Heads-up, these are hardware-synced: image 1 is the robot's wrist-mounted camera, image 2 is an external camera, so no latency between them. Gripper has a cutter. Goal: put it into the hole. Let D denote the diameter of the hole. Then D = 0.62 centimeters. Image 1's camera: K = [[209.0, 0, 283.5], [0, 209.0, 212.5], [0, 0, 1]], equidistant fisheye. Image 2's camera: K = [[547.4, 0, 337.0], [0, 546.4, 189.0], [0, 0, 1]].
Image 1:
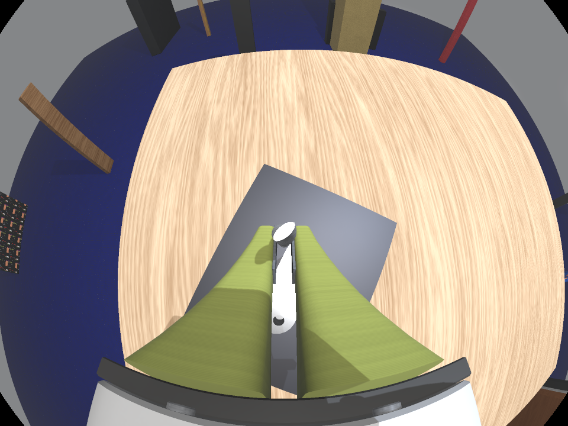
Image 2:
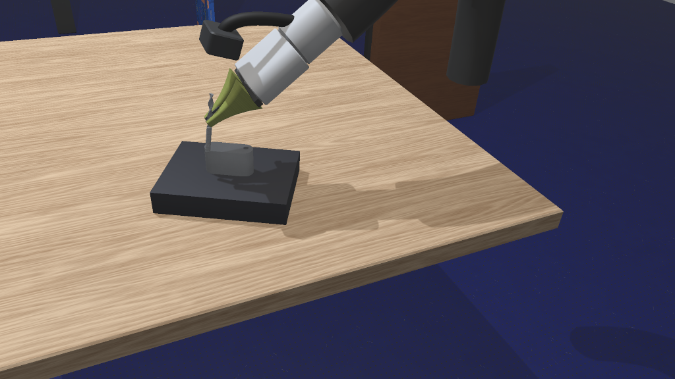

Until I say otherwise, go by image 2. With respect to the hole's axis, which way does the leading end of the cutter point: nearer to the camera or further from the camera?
Nearer
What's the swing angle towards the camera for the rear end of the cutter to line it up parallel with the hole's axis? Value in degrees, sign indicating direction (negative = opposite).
2
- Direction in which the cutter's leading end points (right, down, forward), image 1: [0.00, 0.17, 0.98]
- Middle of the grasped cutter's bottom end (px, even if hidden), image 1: (284, 242)
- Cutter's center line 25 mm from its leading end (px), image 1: (284, 240)
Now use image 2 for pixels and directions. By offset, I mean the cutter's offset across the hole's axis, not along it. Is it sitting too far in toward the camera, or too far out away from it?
Too far in toward the camera
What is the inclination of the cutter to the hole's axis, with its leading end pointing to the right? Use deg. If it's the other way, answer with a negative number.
-7
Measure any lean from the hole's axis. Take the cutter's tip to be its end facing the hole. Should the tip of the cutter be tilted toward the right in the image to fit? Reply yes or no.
yes
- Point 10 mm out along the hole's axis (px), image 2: (245, 140)
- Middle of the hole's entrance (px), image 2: (245, 147)
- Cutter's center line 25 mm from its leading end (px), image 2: (208, 132)
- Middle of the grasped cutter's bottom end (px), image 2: (207, 151)
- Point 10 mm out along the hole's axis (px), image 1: (277, 324)
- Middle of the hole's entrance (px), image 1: (278, 320)
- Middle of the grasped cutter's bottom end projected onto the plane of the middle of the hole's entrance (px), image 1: (284, 242)
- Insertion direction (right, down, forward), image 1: [0.02, 0.30, 0.95]
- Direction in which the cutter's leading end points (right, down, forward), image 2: [-0.17, 0.85, 0.50]
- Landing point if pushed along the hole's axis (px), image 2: (207, 152)
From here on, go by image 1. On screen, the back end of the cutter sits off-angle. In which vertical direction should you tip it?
Up
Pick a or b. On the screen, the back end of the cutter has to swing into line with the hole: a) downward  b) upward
b
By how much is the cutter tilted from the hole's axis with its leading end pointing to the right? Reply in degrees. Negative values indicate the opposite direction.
-1
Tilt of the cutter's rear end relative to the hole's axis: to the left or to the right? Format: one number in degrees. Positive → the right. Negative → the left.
1
